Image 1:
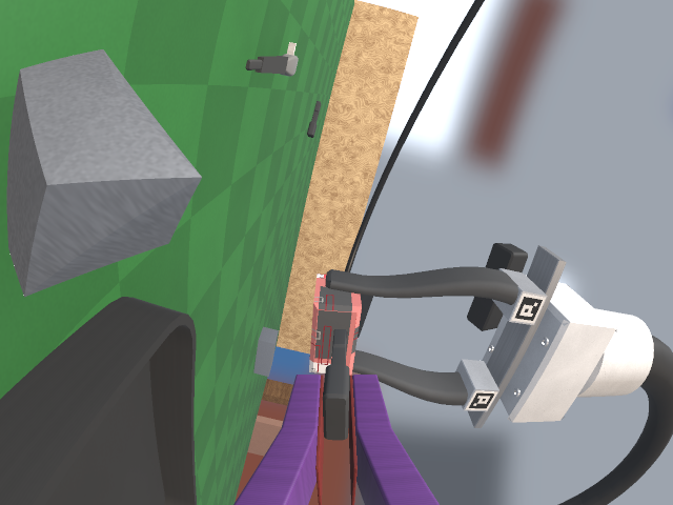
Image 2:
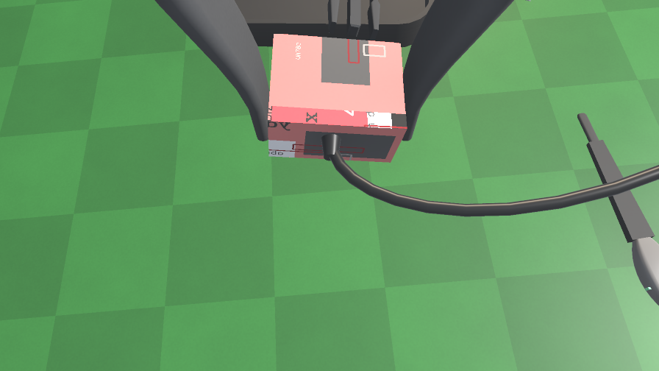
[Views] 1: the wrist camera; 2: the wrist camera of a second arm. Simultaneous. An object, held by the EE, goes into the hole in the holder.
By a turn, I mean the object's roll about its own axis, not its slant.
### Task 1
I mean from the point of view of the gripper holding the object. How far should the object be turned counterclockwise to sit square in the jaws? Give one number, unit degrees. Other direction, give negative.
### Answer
0.0
